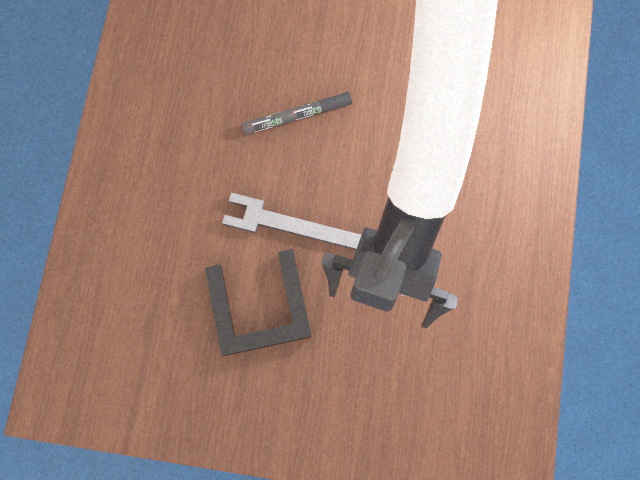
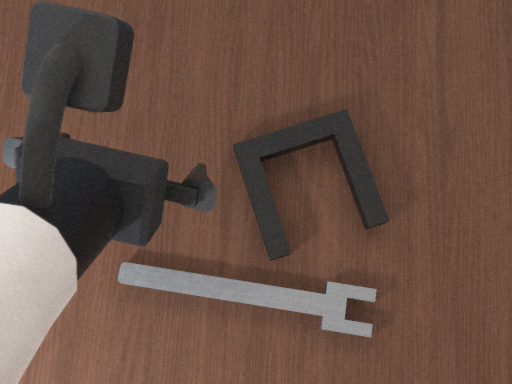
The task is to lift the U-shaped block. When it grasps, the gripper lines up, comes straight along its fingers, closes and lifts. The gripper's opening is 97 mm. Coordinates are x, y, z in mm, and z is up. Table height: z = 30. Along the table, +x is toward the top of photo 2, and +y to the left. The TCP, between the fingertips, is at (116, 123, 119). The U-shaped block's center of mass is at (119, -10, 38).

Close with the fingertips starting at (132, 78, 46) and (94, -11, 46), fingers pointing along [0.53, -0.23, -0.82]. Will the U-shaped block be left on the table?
Yes
